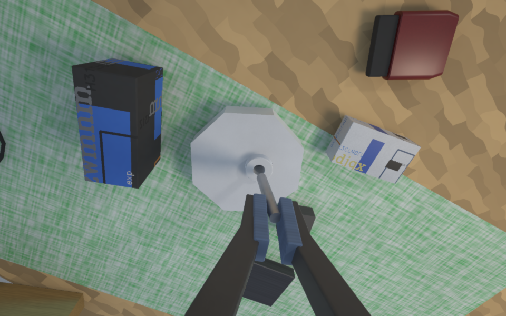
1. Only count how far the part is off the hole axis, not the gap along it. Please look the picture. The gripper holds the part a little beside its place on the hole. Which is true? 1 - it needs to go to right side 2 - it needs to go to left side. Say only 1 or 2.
2
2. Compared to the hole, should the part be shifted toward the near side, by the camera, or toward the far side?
Toward the near side, 1.2 mm.
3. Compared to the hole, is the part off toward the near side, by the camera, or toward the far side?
Toward the far side, 1.2 mm.
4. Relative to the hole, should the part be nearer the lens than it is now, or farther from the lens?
Nearer
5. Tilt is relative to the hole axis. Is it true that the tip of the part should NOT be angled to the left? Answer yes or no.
yes
